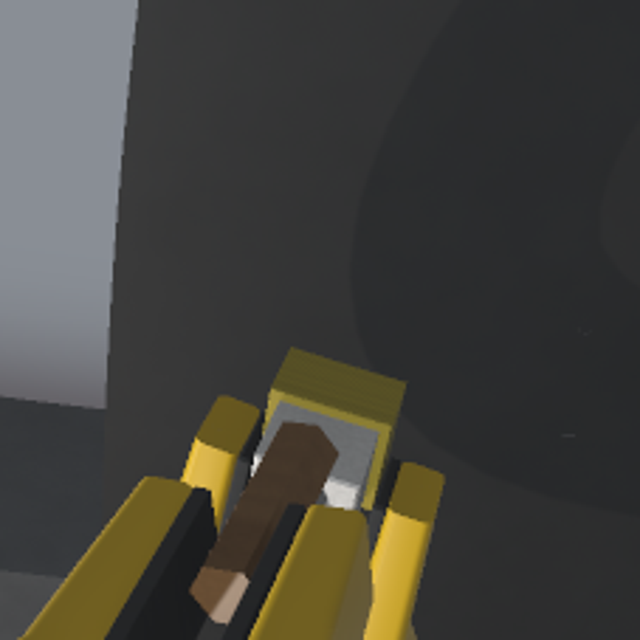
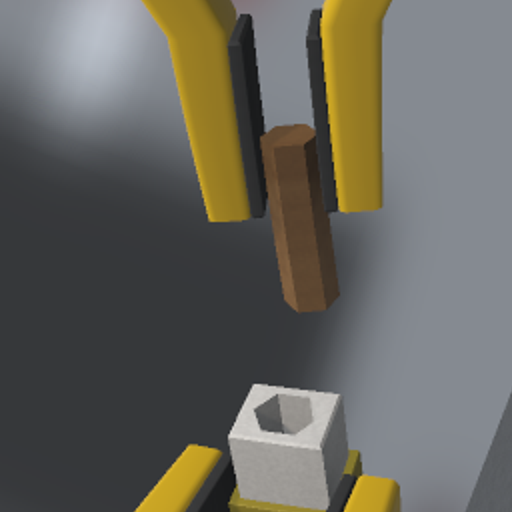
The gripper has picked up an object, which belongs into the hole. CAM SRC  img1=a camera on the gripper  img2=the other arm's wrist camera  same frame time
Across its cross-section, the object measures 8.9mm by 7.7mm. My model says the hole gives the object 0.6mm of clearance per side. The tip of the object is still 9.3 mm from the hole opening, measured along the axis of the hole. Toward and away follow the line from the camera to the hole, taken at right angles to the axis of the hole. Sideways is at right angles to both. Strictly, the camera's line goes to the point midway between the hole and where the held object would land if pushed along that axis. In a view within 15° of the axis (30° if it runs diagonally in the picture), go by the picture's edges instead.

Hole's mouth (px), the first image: [299, 507]
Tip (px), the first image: [304, 449]
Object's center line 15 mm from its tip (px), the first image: [265, 524]
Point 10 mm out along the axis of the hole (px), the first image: [281, 555]
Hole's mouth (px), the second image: [285, 413]
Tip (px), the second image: [312, 298]
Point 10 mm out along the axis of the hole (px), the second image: [278, 360]
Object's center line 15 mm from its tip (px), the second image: [299, 214]
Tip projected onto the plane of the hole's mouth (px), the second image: [317, 346]
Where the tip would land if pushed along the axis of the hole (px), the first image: [322, 406]
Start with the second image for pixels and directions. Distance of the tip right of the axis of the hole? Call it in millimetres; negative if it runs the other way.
+6.2
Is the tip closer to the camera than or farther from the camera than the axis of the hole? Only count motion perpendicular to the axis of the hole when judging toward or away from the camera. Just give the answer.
Farther
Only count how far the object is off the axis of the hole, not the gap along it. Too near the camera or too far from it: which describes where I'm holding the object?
Too far from it.
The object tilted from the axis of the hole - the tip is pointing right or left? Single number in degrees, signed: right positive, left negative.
+3
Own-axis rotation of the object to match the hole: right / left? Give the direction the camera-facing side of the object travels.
Left
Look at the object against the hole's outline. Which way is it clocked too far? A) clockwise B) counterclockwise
B
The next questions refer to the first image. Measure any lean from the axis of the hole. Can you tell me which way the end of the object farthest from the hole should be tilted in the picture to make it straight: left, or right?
Right
